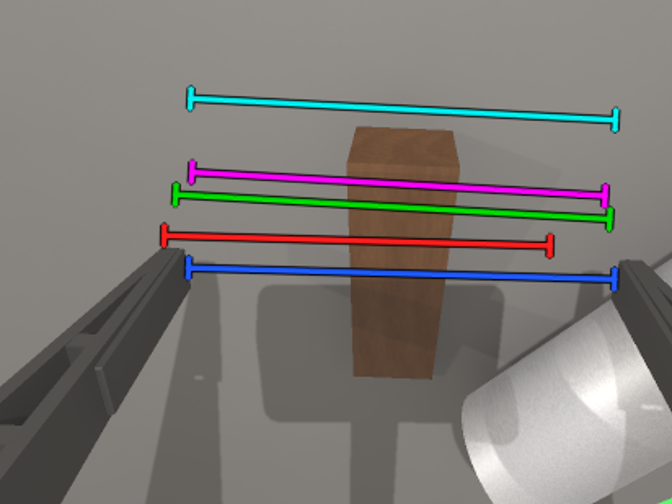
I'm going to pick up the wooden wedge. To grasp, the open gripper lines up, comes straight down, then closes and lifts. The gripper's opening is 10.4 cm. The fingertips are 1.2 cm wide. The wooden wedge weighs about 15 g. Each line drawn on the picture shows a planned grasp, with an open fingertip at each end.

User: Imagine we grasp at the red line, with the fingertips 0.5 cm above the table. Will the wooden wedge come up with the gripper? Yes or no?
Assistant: Yes
